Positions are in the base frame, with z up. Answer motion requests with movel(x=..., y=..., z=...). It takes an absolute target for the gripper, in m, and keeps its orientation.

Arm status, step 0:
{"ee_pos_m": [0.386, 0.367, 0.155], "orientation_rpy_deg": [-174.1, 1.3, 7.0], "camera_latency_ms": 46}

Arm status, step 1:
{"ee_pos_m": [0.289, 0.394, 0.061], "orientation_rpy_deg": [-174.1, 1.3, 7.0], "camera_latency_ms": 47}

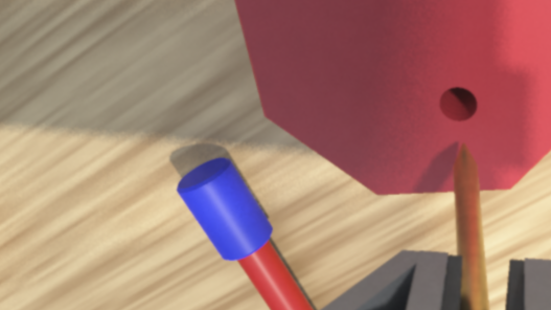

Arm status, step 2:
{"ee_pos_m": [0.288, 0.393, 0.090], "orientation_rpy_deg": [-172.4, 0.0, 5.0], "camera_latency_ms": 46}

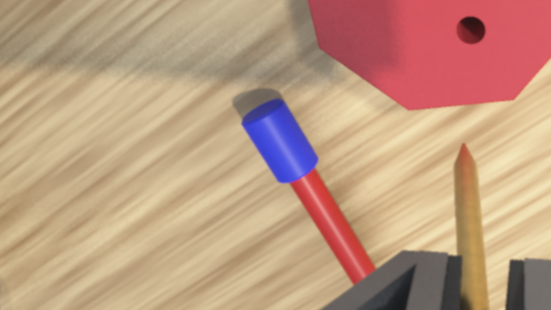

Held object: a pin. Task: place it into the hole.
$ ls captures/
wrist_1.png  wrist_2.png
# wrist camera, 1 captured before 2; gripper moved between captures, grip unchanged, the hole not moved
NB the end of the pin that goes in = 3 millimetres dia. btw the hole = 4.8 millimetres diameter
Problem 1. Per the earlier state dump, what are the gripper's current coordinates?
[0.288, 0.393, 0.090]
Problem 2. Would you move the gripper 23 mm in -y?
movel(x=0.288, y=0.370, z=0.090)
